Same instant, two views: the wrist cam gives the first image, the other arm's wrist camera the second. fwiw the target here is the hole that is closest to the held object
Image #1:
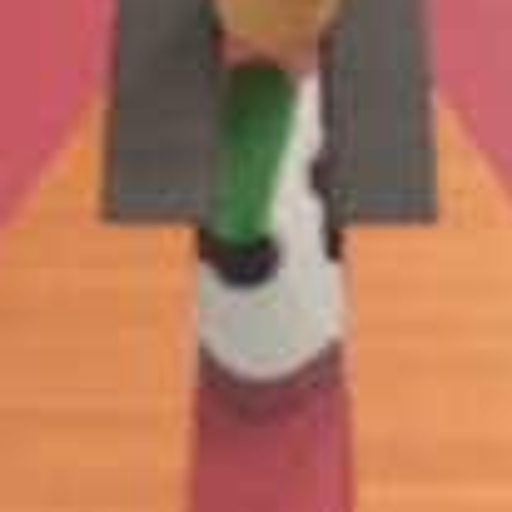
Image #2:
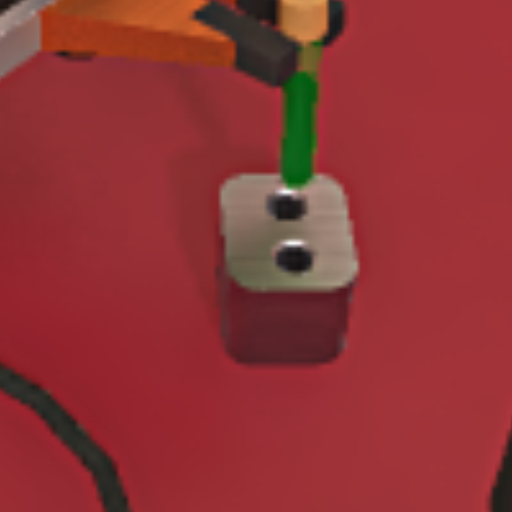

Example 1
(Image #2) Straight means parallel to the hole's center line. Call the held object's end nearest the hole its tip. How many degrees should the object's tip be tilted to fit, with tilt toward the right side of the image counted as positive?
-3°

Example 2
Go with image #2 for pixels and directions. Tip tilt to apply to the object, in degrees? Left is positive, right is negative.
+3°

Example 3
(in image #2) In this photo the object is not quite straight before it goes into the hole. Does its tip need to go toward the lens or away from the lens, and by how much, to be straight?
Toward the lens, 4°

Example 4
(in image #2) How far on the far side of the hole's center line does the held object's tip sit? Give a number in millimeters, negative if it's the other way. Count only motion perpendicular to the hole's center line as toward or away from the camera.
-0.5

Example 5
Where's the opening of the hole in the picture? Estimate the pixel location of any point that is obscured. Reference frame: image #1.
(242, 251)

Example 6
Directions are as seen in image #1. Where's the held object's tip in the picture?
(238, 211)

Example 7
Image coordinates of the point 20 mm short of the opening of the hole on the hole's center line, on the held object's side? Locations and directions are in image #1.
(239, 193)

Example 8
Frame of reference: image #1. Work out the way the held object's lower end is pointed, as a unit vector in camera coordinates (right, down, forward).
[-0.10, 0.49, 0.86]

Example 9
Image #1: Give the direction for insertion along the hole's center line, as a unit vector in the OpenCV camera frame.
[-0.01, 0.49, 0.87]

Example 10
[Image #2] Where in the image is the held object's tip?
(296, 179)

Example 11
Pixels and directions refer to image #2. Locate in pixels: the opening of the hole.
(287, 205)

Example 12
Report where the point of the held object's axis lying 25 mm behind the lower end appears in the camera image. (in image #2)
(299, 107)

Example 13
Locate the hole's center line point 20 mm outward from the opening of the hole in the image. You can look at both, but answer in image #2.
(293, 147)

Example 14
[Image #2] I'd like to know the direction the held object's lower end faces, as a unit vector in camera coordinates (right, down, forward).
[0.05, 0.67, 0.74]

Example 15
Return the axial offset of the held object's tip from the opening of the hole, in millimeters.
9.9

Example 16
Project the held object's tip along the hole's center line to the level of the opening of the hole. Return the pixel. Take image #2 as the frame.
(293, 207)

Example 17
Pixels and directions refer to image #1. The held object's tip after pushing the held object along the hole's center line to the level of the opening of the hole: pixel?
(239, 239)

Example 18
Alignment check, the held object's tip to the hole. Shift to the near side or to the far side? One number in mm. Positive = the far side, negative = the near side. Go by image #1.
-1.8

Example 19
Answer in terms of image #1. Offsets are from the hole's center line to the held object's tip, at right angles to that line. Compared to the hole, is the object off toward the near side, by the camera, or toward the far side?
Toward the far side, 1.8 mm.
